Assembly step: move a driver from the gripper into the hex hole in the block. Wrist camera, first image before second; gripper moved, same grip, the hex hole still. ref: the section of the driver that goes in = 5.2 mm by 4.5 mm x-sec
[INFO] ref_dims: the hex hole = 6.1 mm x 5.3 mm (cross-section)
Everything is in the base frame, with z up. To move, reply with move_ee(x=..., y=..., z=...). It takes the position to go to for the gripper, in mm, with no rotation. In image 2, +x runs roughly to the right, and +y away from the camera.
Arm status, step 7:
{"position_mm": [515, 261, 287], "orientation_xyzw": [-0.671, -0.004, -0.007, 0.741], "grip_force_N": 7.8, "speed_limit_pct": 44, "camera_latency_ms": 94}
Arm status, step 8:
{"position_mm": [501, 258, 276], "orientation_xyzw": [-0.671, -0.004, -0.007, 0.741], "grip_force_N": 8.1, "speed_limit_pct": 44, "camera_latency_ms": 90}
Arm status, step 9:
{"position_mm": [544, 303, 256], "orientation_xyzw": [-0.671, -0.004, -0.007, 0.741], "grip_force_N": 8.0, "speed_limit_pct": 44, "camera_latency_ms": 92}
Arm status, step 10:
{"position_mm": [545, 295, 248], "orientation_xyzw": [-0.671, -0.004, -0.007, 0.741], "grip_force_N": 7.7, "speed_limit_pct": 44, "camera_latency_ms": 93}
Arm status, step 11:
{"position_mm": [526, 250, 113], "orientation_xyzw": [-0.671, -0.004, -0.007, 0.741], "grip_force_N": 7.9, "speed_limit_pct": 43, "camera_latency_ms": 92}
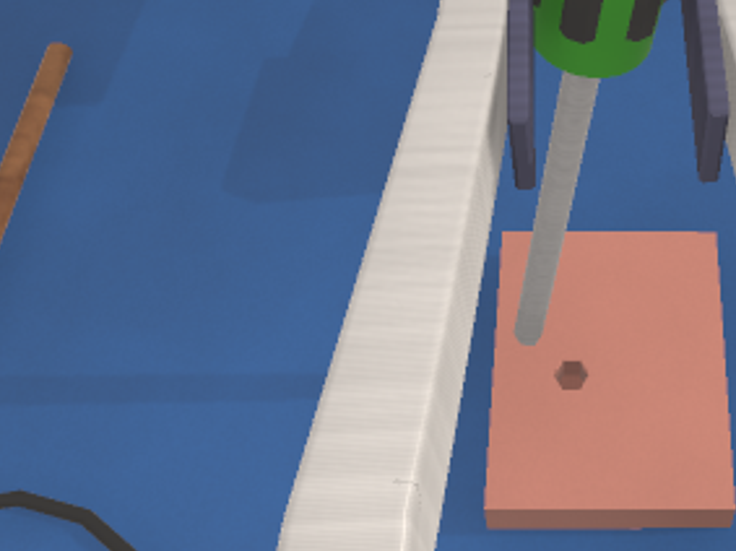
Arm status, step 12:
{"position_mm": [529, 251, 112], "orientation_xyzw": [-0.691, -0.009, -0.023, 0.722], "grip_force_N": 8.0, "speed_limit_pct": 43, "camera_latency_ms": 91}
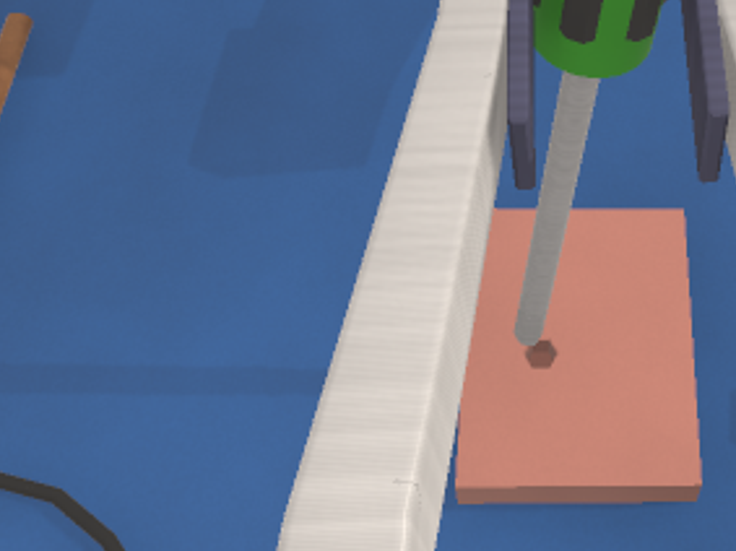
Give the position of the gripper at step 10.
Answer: [545, 295, 248]
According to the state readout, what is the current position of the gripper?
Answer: [529, 251, 112]
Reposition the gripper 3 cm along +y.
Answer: move_ee(x=529, y=281, z=112)
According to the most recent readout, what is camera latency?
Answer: 91 ms
